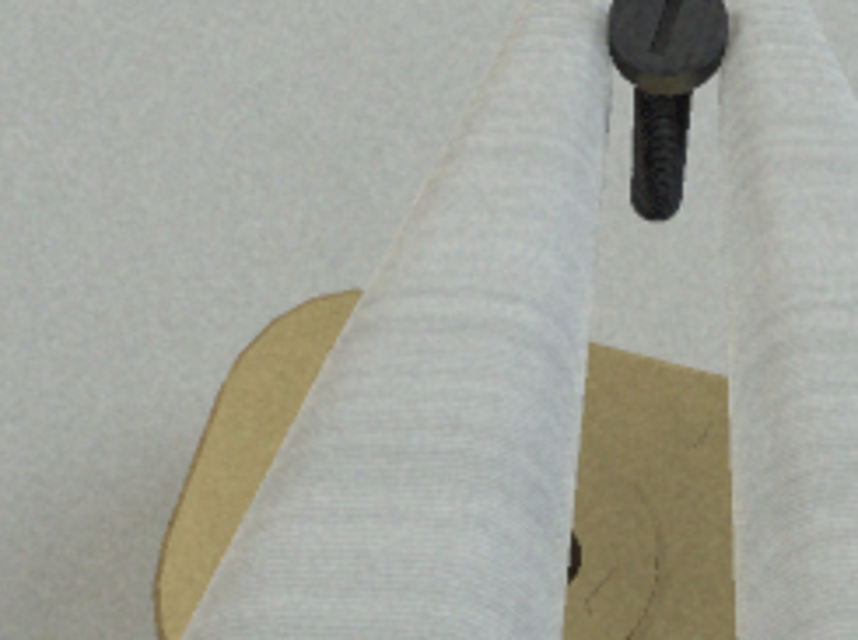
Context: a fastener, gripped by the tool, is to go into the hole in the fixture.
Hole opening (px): [548, 556]
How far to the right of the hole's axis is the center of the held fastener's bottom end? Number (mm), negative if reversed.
10.0
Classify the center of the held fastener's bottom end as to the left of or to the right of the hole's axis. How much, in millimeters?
Right, 10.0 mm
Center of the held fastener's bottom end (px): [656, 199]
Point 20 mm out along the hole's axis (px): [537, 494]
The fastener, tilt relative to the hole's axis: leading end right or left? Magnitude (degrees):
Left, 1°
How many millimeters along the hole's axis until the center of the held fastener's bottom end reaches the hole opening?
Hard to tell when looking along the axis: about 11 to 29 mm. A look from the side would help.
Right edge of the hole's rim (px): [581, 554]
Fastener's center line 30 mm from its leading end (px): [667, 27]
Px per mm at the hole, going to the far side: 12.8
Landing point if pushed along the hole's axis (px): [653, 308]
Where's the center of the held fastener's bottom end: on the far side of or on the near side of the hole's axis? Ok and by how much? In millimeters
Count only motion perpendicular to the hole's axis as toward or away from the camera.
Far side, 20.3 mm
